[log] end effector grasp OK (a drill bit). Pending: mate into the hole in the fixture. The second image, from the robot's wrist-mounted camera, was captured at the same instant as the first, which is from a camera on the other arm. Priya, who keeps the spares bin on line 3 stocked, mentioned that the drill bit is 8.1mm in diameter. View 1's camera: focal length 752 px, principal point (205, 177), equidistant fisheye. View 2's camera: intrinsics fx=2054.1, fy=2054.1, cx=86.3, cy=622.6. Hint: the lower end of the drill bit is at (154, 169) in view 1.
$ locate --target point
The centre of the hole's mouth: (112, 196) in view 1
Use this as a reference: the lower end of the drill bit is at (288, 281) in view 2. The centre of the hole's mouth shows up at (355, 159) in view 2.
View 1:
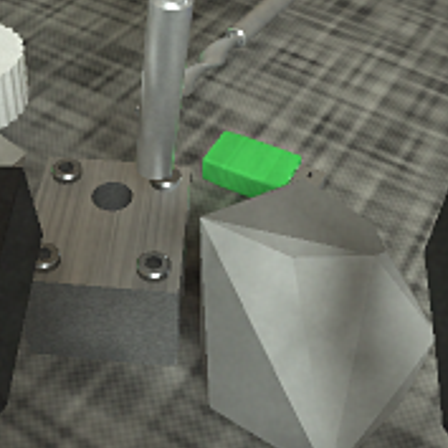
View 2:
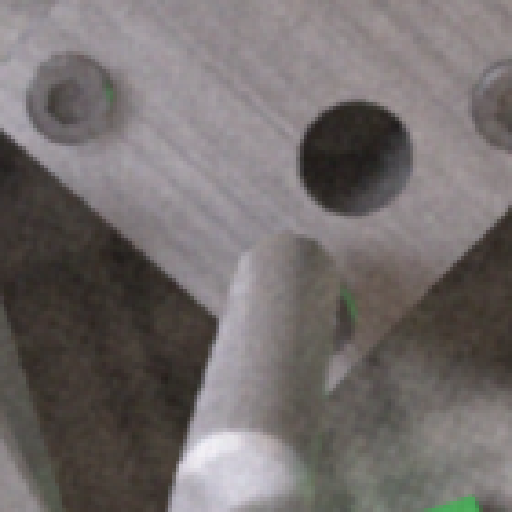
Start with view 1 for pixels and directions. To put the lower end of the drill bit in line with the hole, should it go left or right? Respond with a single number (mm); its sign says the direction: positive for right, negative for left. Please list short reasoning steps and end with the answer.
Leading end at (154, 169), hole at (112, 196)
Gap along the axis ≈ 7.9 mm
Pushed straight in, it lands at (154, 195)
Its miss has a component of 41.9 px right
Scale that way ≈ 4.51 px/mm
Offset = 41.9 / 4.51 = 9.3 mm
So: -9.3

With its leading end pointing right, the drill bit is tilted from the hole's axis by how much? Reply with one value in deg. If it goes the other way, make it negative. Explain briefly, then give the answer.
Leading end at (154, 169)
30 mm back along its center line: (165, 56)
If it were straight, that would be at (154, 52)
The difference has a component of 10.4 px right
At about 5.31 px/mm, that's 10.4 / 5.31 = 2.0 mm
Its back end leans asin(2.0 / 30) = 4° that way, so its leading end points left
So: -4

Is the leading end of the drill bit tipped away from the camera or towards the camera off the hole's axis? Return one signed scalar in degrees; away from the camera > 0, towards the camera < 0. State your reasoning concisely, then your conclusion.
If it were straight, the drill bit would be seen about 47° from end-on
It's seen about 45° from end-on
Its back end leans 47 - 45 = 2° towards the camera, so its leading end points away from the camera
So: 2

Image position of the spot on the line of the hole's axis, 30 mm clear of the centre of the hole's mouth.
(106, 86)

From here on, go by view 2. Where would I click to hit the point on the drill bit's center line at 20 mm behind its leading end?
(270, 366)

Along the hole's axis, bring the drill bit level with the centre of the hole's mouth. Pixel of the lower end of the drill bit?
(286, 255)
